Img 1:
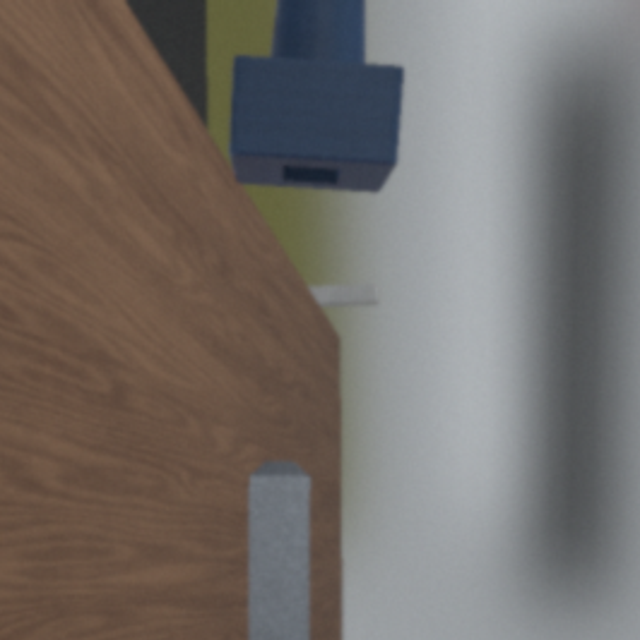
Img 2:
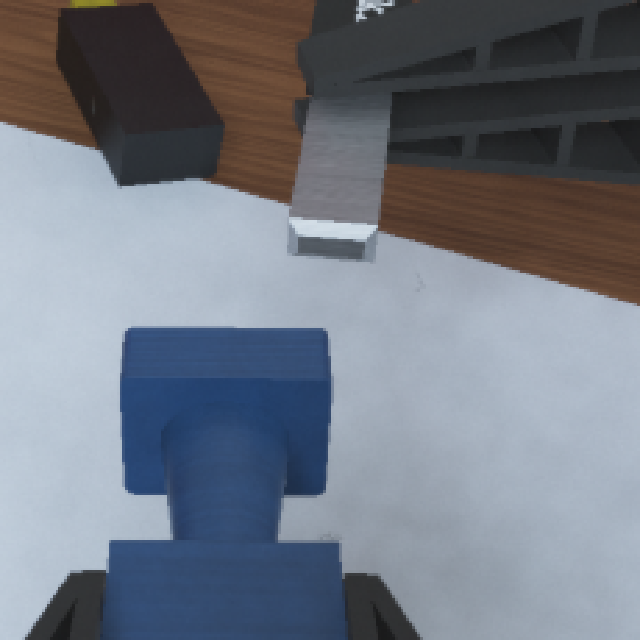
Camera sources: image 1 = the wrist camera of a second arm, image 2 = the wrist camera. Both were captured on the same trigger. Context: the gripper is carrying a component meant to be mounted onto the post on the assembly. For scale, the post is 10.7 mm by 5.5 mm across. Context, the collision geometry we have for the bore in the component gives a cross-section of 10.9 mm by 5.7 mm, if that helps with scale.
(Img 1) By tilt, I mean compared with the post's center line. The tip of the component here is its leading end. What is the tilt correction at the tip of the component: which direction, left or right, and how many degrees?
Right, 3°

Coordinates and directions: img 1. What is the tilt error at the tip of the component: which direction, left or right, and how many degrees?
Left, 3°

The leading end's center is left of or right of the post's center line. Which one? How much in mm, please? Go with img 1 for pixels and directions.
2.9 mm right

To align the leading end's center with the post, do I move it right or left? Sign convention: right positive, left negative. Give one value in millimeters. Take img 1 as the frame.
-2.9

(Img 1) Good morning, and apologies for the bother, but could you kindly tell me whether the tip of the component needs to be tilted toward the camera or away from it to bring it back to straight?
Toward

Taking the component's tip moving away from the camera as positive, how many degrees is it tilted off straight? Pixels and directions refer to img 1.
8°

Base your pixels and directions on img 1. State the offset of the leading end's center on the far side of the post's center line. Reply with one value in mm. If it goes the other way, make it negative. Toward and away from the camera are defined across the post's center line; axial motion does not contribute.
8.7

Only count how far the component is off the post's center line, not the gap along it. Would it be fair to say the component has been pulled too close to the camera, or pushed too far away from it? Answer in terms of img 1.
pushed
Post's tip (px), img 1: (279, 464)
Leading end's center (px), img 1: (310, 175)
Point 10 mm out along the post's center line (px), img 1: (280, 357)
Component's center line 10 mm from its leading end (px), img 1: (317, 68)
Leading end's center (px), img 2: (225, 385)
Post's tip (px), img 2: (330, 247)
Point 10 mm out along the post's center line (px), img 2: (323, 299)
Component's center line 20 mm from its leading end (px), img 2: (224, 519)
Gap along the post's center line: 29.2 mm
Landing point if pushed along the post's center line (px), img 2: (259, 221)
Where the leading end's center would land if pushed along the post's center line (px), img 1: (308, 468)

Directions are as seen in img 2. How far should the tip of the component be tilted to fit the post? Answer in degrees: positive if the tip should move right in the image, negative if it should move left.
+7°

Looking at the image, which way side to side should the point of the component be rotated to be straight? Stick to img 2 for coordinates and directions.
Right
